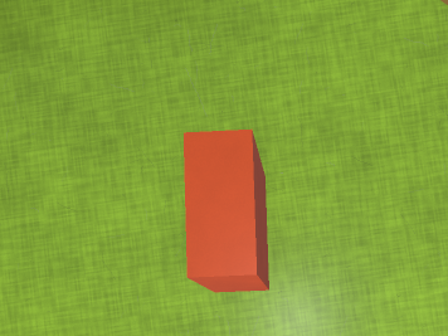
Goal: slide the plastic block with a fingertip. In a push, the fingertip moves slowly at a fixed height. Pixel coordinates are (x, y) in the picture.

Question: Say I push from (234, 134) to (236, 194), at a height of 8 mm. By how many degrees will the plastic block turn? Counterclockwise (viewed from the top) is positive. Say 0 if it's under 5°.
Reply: 0
